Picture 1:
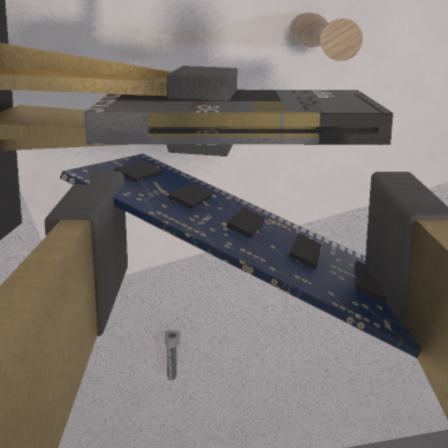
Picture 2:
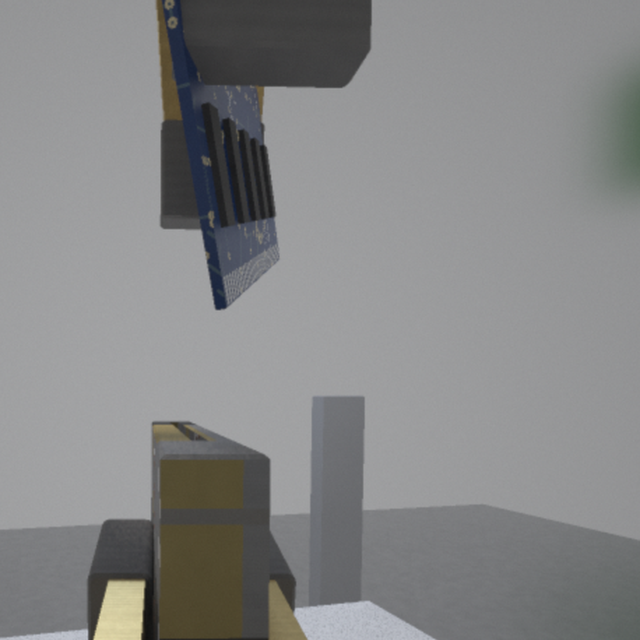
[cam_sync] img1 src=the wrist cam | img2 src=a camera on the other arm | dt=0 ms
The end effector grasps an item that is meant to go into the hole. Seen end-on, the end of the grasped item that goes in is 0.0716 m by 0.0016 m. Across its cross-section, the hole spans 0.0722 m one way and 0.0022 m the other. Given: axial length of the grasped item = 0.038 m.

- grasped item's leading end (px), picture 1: [260, 210]
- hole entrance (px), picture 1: [263, 130]
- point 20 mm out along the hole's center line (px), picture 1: [269, 149]
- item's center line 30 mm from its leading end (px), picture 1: [231, 243]
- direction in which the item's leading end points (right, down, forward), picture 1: [0.26, 0.01, 0.97]
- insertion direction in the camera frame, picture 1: [0.00, -0.21, 0.98]
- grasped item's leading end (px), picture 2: [257, 277]
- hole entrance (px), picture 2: [182, 428]
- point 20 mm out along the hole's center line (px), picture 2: [183, 324]
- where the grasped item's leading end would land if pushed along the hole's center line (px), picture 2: [255, 429]
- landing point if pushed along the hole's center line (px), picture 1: [253, 172]
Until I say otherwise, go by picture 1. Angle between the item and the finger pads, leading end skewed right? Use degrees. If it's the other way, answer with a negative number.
15.2
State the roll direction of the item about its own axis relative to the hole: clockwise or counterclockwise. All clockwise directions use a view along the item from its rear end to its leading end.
clockwise
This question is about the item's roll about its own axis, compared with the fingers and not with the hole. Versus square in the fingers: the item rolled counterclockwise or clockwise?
clockwise
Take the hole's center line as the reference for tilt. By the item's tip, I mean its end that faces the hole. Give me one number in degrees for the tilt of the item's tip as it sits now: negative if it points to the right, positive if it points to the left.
-12.0°
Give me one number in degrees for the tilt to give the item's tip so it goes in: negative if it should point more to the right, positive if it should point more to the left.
+12.0°
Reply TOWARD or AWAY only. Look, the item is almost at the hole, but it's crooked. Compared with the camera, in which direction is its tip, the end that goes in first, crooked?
AWAY
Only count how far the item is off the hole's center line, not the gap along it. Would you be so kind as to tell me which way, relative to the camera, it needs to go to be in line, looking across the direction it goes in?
Toward the camera
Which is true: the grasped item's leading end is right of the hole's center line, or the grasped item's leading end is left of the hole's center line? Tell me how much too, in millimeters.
left, 5.8 mm
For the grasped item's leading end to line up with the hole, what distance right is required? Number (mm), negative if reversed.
5.8
